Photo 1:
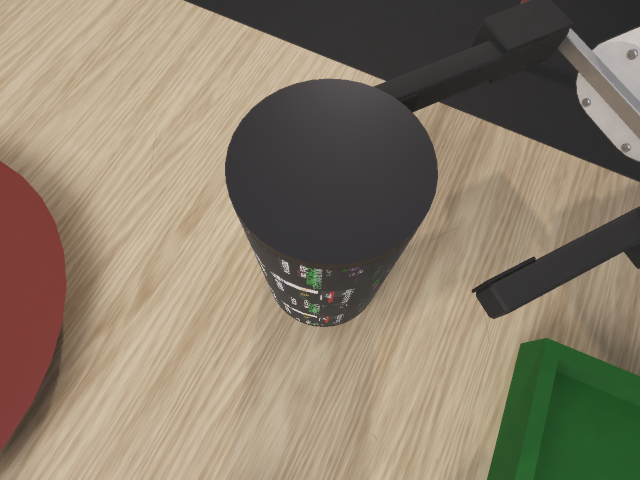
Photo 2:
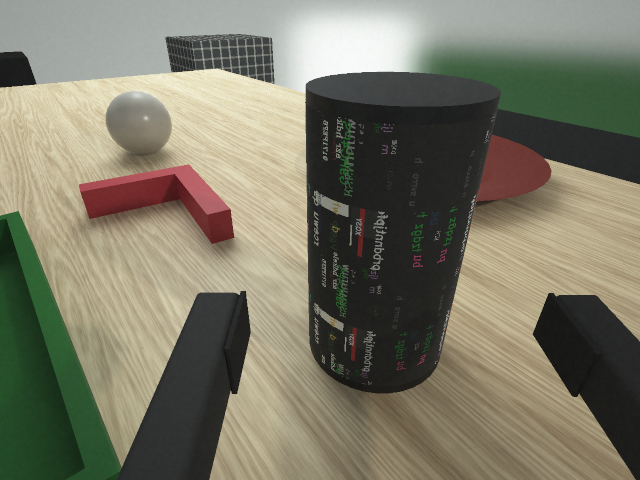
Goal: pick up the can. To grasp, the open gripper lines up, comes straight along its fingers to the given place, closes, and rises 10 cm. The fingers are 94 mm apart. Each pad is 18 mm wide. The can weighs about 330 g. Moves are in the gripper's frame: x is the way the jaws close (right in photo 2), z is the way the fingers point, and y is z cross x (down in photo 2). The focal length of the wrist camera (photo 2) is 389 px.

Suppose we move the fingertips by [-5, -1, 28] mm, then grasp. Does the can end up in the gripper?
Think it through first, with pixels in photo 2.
Open fingertips: [246, 261] and [491, 263]
Their height above the table: 62 mm
Way in: clear.
The fingers overlap it by 12 mm from their tips.
They meet a corner or a slope.
That's too steep for friction to hold.
Answer: No

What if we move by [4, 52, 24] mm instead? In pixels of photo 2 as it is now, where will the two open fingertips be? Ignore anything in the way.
[276, 364] and [488, 365]

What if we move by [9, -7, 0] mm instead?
[274, 295] and [574, 297]

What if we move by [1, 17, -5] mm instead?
[254, 362] and [536, 364]

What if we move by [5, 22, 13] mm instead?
[273, 332] and [520, 334]

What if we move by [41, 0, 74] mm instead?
[357, 209] and [551, 210]

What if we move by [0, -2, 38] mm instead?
[263, 245] and [496, 246]

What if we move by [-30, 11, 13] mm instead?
[175, 309] and [431, 311]

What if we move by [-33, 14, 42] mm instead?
[191, 270] and [408, 271]
